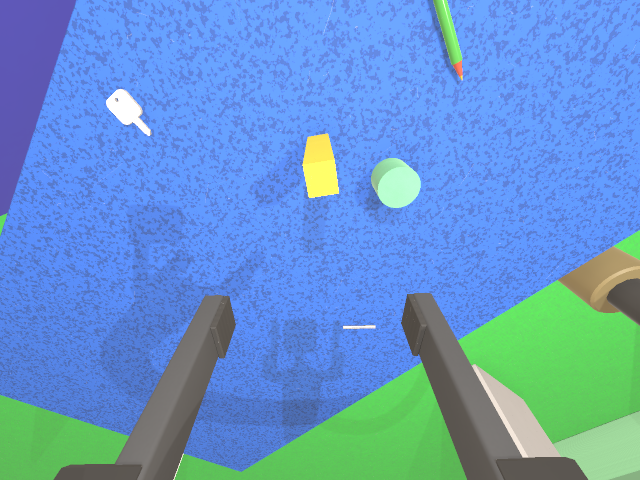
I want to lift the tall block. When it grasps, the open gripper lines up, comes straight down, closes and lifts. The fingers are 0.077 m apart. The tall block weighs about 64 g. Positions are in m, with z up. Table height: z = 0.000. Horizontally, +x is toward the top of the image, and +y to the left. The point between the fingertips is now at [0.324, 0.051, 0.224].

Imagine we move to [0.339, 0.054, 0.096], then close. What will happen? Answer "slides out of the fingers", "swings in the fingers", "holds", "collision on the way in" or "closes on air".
holds
